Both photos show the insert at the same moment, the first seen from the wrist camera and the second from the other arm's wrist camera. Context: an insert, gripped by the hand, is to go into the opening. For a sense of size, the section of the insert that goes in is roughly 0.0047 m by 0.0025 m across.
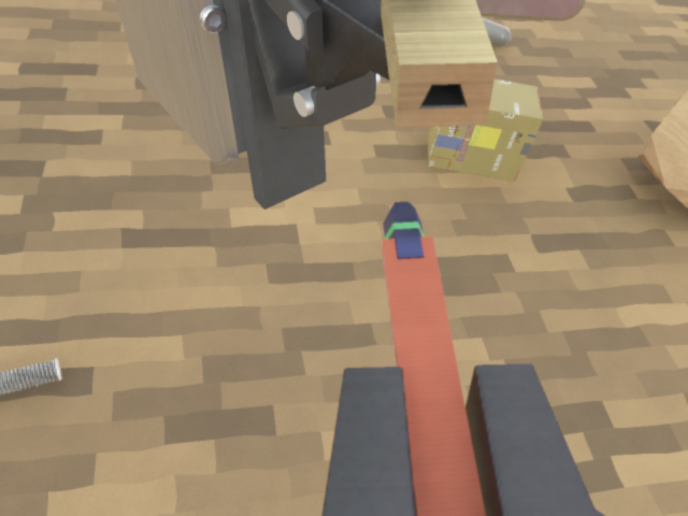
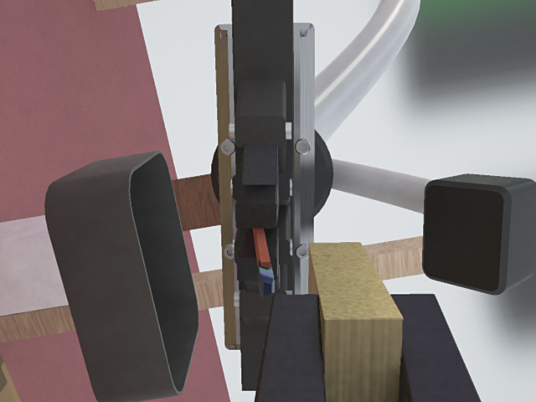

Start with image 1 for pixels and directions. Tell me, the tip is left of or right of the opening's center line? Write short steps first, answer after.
Tip at [401, 205], opening at [444, 96]
Gap along the axis ≈ 6.4 mm
Pushed straight in, it lands at [396, 171]
Its miss has a component of 59.8 px left
Scale that way ≈ 8.33 px/mm
Offset = 59.8 / 8.33 = 7.2 mm
=> Left

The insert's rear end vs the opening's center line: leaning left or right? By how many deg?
Right, 1°

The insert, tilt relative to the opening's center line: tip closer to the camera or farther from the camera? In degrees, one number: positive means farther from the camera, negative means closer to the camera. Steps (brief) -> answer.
Tip at [401, 205]
30 mm back along its center line: [438, 445]
If it were straight, that would be at [429, 433]
The difference has a component of 14.7 px farther from the camera
At about 5.22 px/mm, that's 14.7 / 5.22 = 2.8 mm
Its rear end leans asin(2.8 / 30) = 5° that way, so its tip points closer to the camera
=> -5

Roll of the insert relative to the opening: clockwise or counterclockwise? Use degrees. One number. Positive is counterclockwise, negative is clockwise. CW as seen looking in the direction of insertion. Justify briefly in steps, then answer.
Across its tip, its midline runs from [390, 206] to [411, 205]
Matched to the opening, that would run from [390, 206] to [411, 205]
So it's rolled about 0°
=> 0

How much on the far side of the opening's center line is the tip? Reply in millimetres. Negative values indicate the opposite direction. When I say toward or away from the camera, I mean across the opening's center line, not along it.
9.7

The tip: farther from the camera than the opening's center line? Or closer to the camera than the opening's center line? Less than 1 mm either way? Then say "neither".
Farther
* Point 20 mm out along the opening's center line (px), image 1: [472, 215]
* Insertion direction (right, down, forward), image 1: [-0.03, -0.73, 0.68]
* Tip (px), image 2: [267, 288]
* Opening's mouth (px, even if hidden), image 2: [334, 274]
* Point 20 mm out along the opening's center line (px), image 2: [323, 240]
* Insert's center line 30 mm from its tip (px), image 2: [259, 237]
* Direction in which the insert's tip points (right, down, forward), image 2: [0.08, 0.23, -0.97]
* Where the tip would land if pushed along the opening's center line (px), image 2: [267, 303]

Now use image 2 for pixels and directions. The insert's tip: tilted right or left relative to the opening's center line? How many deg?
Right, 5°

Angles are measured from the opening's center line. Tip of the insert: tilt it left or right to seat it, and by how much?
Left by 5°
